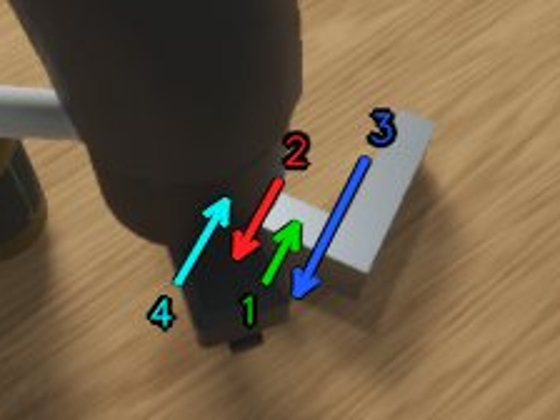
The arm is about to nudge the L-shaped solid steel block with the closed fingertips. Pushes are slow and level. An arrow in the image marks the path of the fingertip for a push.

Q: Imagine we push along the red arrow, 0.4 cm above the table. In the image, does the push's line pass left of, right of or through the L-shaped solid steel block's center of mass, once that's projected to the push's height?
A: Left of it

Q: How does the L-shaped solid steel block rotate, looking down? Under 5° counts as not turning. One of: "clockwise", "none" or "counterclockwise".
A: counterclockwise
